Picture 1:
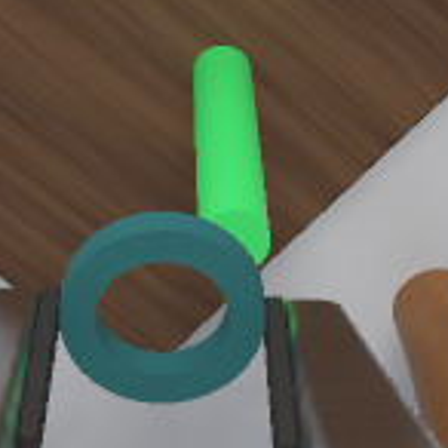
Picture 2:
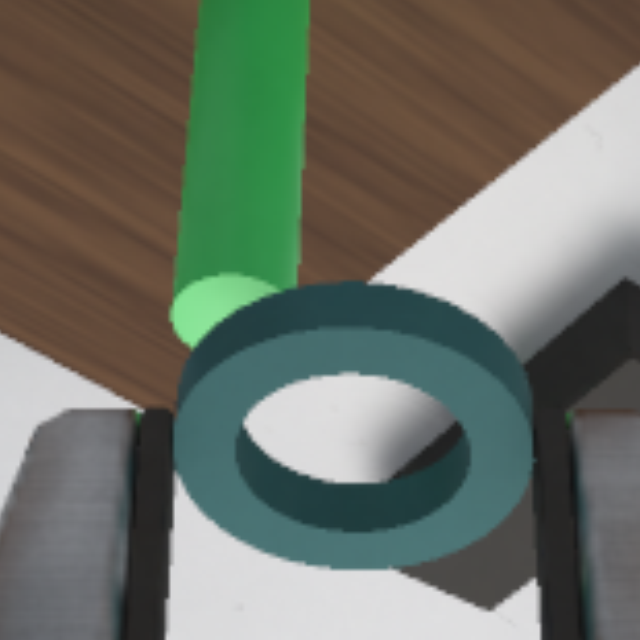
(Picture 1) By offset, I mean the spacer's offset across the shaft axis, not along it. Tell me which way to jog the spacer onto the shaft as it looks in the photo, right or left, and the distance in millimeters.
Right, 8.6 millimeters
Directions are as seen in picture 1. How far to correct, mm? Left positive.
-8.6 mm
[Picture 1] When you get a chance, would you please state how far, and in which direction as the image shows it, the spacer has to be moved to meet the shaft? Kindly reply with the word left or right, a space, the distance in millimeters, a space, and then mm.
right 8.6 mm
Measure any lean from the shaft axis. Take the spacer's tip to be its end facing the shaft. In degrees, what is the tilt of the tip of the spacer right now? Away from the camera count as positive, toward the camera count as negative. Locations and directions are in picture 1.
-2°
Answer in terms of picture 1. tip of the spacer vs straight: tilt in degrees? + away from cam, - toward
-2°
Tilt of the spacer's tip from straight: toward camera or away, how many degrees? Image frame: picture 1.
Toward, 2°
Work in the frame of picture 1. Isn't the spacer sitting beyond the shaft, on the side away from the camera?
Yes
